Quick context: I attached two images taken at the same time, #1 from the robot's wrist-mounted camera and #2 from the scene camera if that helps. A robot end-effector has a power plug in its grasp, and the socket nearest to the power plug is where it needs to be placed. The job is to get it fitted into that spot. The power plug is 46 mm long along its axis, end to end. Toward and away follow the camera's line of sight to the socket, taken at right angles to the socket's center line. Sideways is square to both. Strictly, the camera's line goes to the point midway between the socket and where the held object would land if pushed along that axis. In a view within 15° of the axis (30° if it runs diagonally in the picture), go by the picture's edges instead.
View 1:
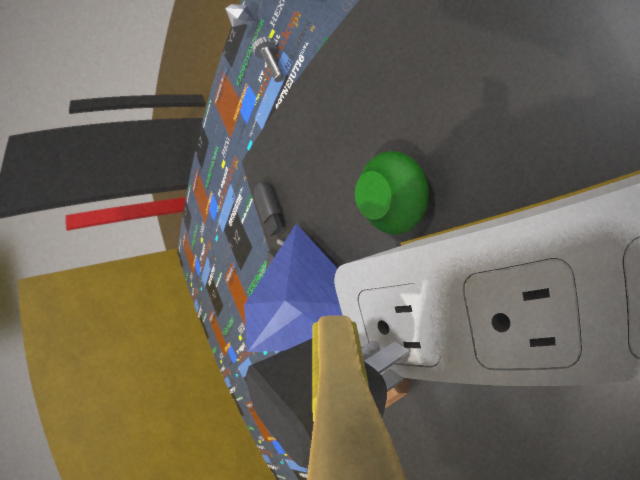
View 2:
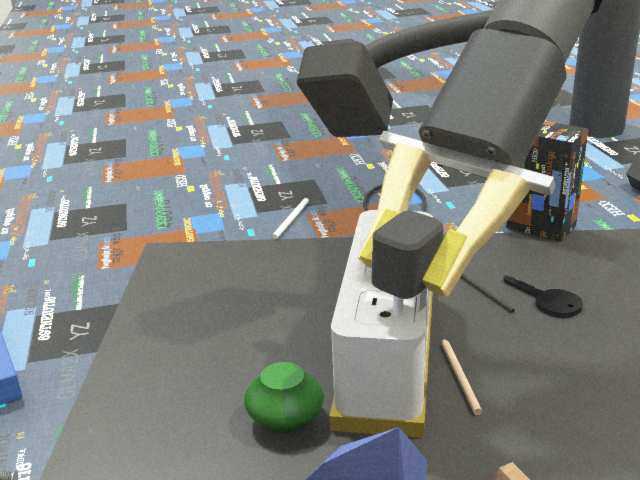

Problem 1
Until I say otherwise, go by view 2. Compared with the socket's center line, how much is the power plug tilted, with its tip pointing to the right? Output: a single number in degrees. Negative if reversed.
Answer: -2
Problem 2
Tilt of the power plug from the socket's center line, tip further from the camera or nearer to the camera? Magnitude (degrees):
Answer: Further, 3°
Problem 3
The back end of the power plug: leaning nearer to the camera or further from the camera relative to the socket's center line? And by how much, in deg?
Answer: Nearer, 3°
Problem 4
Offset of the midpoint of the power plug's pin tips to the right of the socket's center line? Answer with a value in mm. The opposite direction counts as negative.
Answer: 8.7
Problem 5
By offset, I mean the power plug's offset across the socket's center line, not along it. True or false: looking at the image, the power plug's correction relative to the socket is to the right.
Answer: False
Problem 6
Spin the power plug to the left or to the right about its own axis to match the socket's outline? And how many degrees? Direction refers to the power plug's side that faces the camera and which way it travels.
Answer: Right, 28°
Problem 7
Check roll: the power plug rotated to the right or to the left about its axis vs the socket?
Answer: Left
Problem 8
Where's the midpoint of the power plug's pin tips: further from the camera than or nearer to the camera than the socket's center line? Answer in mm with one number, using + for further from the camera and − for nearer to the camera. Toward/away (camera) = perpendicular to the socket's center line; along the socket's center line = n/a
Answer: -4.9
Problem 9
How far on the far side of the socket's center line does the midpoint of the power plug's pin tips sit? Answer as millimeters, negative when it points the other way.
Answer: -4.9
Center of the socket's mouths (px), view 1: (395, 327)
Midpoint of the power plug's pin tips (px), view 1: (388, 353)
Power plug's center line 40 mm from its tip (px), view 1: (290, 411)
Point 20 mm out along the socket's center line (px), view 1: (353, 351)
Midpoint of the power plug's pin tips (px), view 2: (404, 309)
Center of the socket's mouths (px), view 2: (386, 307)
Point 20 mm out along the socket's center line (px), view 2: (386, 272)
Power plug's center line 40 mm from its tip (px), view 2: (408, 238)
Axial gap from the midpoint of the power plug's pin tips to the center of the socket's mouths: 2.3 mm
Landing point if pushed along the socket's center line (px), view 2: (404, 313)
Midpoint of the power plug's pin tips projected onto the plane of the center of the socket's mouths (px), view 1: (392, 351)
